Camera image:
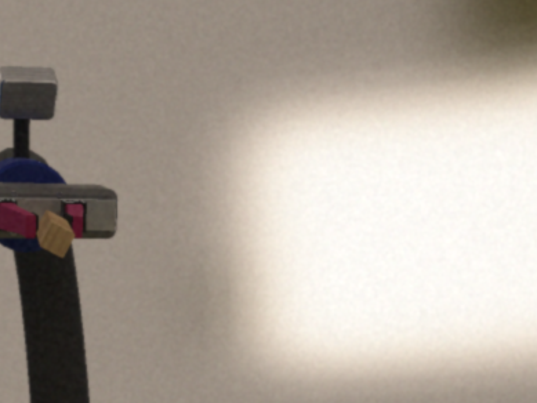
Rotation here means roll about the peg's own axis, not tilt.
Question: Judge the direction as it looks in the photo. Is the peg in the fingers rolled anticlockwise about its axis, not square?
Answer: No

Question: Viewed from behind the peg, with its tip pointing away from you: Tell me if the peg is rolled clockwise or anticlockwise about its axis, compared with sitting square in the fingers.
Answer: Anticlockwise

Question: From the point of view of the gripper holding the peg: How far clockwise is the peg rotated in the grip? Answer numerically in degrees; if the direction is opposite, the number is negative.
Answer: -26.9

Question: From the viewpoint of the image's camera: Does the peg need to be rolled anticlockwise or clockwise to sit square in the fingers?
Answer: Anticlockwise
